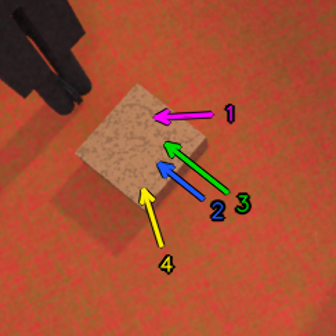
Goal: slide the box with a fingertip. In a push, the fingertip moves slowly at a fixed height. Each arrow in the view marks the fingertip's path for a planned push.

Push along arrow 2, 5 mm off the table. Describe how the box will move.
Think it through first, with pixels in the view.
The push goes from (202, 198) to (160, 164).
In the view, it goes mostly left.
The center of mass is at (143, 150).
The push's line passes through the center of mass.
Pushing left, through the center of mass, slides it with almost no turn.
Answer: It slides along with almost no turn.
